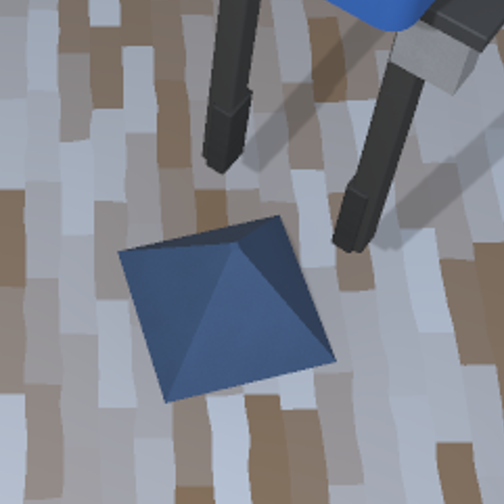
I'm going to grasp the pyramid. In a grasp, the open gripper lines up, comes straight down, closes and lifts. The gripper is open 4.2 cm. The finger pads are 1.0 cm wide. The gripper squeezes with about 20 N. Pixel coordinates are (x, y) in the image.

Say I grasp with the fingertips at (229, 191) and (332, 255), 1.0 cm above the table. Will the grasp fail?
Yes.
